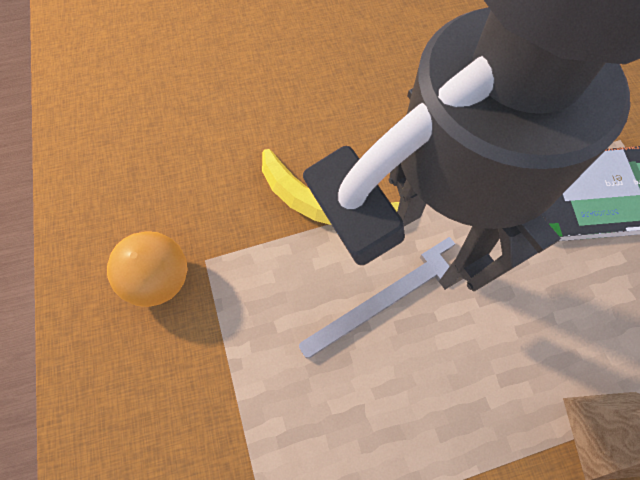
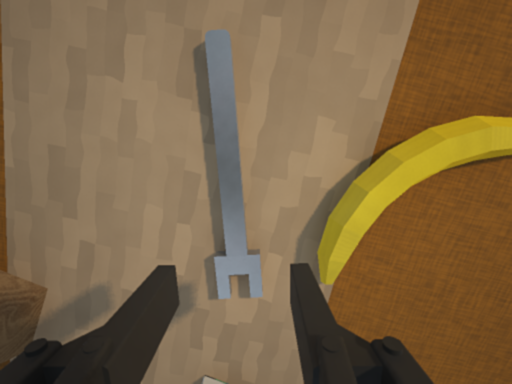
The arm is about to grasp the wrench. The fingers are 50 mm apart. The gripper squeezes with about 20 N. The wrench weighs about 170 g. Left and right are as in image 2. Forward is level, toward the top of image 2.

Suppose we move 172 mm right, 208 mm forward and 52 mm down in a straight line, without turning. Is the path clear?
No.
